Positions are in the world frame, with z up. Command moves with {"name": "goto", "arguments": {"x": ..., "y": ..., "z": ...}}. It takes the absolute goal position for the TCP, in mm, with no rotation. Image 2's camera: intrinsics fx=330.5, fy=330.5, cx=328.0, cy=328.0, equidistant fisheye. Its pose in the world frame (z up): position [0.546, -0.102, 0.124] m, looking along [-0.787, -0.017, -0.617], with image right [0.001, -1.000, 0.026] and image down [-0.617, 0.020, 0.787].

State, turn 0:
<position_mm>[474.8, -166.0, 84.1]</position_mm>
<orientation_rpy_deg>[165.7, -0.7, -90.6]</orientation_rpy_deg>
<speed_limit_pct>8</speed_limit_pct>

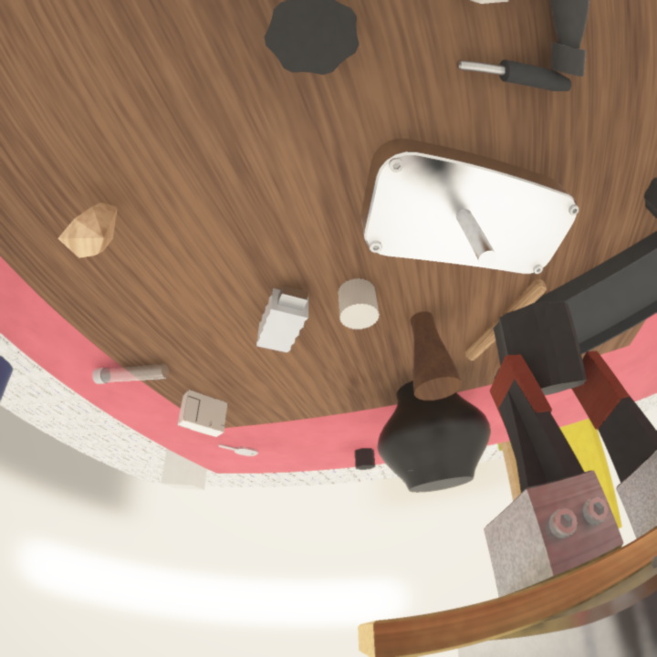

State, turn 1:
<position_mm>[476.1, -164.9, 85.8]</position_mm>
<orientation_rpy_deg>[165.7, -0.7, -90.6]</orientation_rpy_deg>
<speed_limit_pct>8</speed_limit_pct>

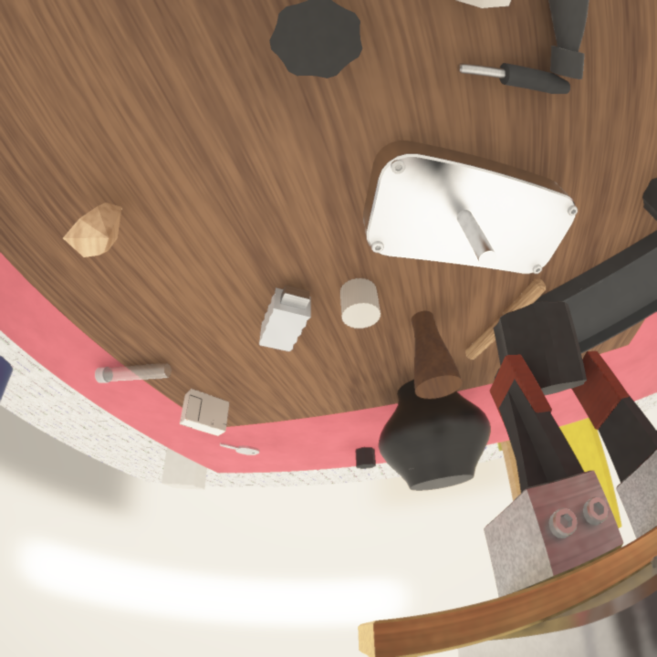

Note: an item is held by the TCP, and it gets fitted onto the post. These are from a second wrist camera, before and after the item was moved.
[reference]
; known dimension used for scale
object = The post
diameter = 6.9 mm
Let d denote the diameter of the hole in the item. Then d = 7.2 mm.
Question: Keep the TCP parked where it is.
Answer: {"name": "goto", "arguments": {"x": 476.1, "y": -164.9, "z": 85.8}}

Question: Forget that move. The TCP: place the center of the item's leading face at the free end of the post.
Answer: {"name": "goto", "arguments": {"x": 476.0, "y": -159.3, "z": 58.9}}
